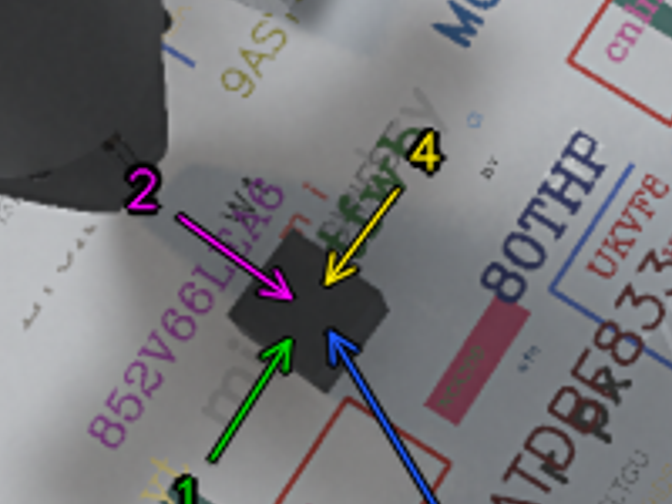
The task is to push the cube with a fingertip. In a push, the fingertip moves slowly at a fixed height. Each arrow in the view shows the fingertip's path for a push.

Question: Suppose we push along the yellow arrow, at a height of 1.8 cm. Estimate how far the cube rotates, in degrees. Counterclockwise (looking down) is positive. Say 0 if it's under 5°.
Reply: 0
